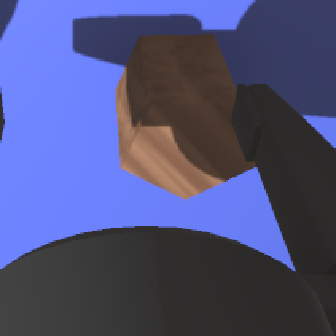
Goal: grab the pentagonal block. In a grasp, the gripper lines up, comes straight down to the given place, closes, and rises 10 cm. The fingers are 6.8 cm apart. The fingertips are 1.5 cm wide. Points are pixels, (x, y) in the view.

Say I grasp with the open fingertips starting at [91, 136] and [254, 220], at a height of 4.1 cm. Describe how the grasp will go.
The fingers miss it, and close on air.
